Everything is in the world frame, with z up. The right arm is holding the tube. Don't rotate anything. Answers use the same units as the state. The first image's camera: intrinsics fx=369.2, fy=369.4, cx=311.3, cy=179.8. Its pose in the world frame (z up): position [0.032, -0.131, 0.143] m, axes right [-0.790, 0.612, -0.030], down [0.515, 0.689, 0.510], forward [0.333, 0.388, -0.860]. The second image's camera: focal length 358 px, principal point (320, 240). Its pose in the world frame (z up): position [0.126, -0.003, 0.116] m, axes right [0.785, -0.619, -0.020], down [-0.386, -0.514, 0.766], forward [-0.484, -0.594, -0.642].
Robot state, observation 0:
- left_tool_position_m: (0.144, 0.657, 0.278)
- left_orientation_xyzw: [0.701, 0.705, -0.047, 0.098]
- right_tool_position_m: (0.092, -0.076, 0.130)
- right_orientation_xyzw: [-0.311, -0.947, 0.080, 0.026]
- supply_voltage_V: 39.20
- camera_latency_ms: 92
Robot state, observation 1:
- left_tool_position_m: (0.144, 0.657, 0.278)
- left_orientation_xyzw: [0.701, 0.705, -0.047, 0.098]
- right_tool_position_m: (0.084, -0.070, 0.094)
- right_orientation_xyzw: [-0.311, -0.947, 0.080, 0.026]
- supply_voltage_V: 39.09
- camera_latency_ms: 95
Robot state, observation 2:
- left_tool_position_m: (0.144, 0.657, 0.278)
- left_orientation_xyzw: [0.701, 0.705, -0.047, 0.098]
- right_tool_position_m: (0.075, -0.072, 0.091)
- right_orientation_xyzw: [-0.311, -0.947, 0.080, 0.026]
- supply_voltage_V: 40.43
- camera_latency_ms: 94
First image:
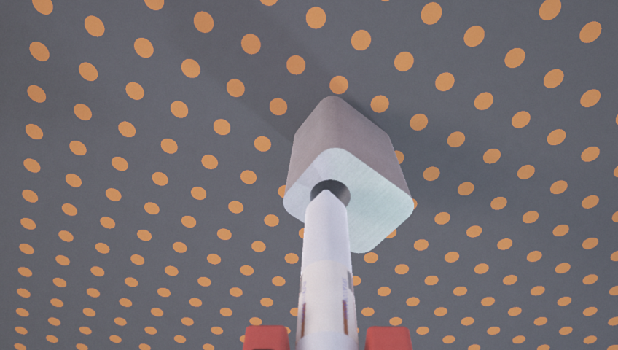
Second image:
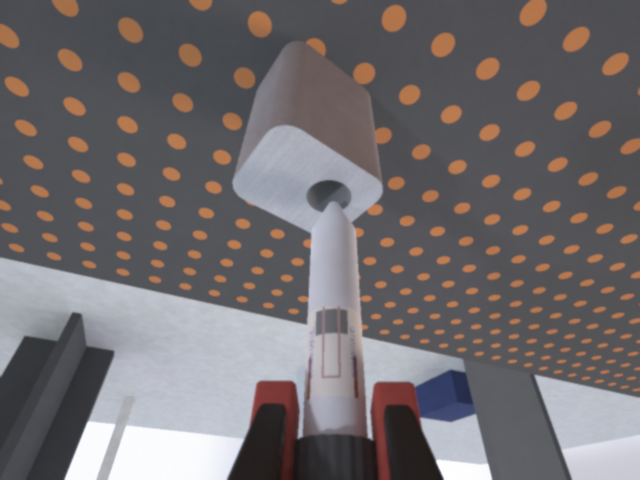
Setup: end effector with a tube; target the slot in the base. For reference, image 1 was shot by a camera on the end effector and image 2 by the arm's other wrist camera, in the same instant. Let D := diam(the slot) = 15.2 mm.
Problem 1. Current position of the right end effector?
(0.075, -0.072, 0.091)
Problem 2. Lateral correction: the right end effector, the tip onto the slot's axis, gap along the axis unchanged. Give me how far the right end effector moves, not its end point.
(0.000, 0.003, 0.000)
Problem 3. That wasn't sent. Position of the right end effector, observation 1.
(0.084, -0.070, 0.094)
